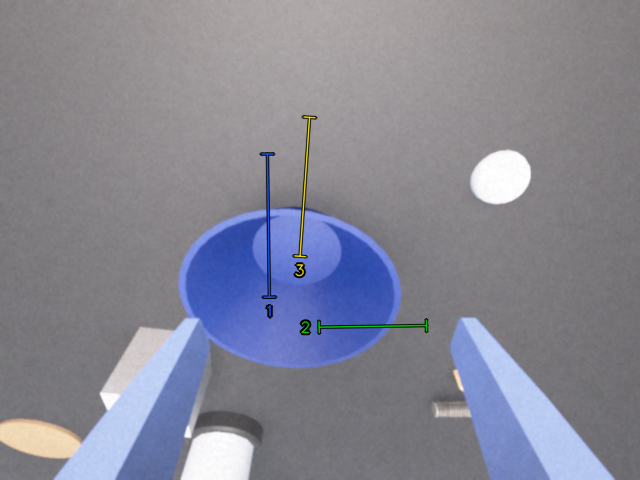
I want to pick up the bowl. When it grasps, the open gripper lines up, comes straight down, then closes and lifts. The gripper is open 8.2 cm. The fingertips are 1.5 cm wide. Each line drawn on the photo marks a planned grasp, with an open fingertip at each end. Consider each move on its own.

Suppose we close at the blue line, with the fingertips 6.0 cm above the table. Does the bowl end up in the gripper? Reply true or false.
false

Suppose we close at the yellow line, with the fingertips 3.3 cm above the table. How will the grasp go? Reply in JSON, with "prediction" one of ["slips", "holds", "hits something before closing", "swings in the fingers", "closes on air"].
{"prediction": "swings in the fingers"}
